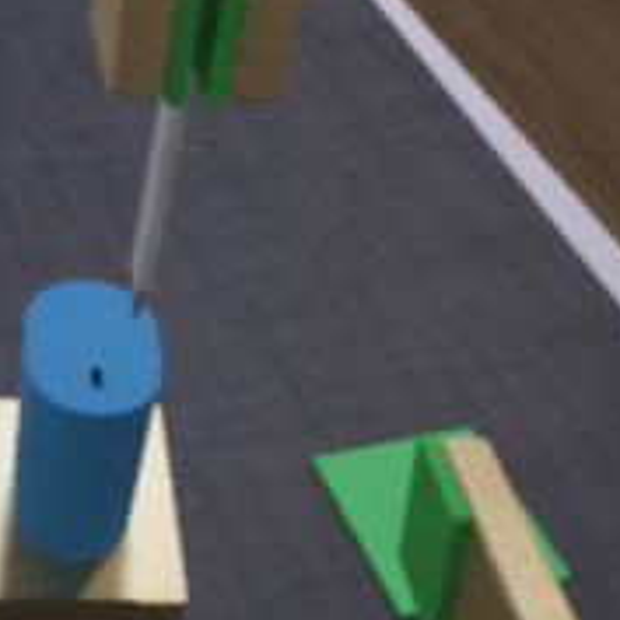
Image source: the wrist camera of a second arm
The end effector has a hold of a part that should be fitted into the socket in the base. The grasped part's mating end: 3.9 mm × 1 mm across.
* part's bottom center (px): (133, 315)
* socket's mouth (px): (96, 378)
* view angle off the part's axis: 49°
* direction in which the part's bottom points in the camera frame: [-0.11, 0.64, 0.76]
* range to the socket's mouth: 18.6 cm
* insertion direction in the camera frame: [-0.10, 0.63, 0.77]
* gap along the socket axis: 14 mm
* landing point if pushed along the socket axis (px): (121, 383)
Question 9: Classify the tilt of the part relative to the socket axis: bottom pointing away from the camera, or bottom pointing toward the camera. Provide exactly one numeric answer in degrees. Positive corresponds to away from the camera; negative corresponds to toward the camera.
-1
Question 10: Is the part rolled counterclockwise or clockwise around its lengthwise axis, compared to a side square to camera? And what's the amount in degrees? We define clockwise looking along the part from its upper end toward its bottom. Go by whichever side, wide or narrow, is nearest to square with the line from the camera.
Can't tell exactly from this view: probably between 26° clockwise and 19° counterclockwise. A closer look or another angle would help.
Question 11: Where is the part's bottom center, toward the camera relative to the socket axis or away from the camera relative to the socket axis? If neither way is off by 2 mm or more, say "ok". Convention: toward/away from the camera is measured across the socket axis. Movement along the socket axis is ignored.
ok
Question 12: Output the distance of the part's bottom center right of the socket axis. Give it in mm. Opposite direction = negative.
+4
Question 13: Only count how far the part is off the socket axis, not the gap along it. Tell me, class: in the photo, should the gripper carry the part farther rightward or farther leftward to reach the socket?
It should carry it farther leftward.
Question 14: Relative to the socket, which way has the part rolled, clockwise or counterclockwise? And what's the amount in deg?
Hard to tell from this view: somewhere between 8° clockwise and 36° counterclockwise. I'd look again from closer, or from another side.
